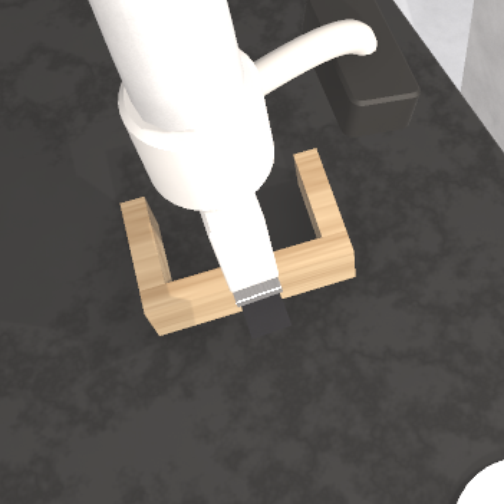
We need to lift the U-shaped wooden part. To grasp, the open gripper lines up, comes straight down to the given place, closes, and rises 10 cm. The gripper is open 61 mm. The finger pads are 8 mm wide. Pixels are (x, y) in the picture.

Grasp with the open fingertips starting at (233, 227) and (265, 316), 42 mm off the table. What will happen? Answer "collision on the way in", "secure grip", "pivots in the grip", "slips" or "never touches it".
never touches it
